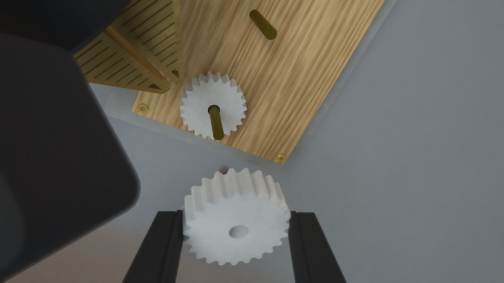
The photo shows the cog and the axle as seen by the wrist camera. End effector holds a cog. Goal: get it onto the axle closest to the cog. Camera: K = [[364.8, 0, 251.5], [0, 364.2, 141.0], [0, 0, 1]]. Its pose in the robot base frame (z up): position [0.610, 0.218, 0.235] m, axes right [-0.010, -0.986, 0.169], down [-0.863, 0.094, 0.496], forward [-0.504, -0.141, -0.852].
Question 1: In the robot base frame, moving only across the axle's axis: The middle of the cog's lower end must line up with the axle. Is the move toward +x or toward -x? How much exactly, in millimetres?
0.0 mm

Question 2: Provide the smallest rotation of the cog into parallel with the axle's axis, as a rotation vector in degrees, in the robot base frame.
[-1, 7, 0]

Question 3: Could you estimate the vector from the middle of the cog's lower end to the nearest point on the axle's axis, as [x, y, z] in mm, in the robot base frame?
[0.0, 0.6, 0.0]

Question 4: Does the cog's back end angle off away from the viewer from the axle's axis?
Yes

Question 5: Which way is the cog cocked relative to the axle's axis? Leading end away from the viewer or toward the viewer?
Toward
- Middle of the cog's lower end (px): [233, 206]
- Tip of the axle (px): [218, 135]
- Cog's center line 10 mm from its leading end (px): [237, 226]
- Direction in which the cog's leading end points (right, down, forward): [-0.19, -0.59, 0.78]
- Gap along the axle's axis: 58.5 mm
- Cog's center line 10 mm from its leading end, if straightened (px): [237, 224]
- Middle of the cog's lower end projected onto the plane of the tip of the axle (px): [219, 135]
